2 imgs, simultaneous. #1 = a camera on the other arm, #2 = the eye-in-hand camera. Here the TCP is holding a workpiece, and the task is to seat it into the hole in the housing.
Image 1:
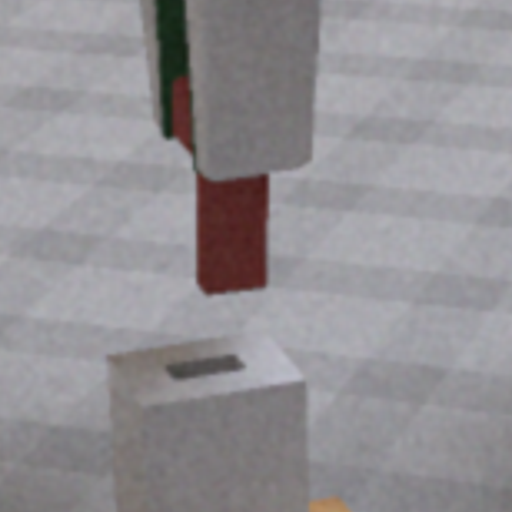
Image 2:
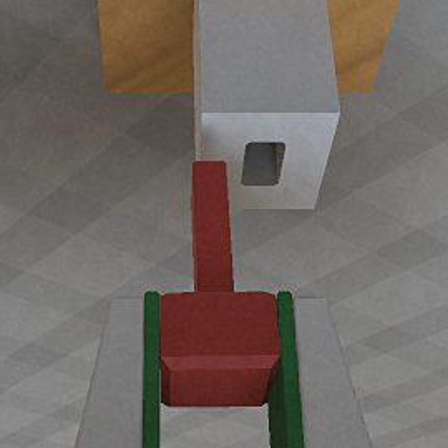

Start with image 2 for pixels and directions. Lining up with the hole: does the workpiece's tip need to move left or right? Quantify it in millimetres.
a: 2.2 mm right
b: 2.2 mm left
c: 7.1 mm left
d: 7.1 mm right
d

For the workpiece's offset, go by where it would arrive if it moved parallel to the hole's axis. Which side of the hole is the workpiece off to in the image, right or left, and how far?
Left, 7.1 mm

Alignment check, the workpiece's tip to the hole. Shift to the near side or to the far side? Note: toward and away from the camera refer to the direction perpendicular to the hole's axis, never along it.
far side

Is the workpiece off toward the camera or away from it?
toward

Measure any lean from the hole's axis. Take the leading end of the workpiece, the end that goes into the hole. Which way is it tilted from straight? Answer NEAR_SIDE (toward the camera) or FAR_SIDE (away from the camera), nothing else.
FAR_SIDE

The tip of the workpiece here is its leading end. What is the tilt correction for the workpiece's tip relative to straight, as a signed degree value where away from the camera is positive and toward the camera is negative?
-2°
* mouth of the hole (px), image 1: (205, 367)
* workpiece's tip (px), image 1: (232, 288)
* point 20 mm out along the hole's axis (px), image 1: (199, 220)
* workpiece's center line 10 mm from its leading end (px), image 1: (232, 216)
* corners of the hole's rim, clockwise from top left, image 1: (162, 365), (235, 353), (248, 369), (173, 381)
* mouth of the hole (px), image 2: (262, 164)
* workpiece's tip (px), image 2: (207, 180)
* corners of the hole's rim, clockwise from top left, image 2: (246, 141), (286, 141), (278, 185), (240, 185)
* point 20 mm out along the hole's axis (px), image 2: (271, 298)
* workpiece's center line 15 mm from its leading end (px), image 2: (213, 286)
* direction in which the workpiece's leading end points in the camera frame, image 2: [-0.01, -0.86, 0.52]
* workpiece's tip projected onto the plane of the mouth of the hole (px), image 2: (206, 135)
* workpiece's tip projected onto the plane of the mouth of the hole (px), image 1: (234, 337)
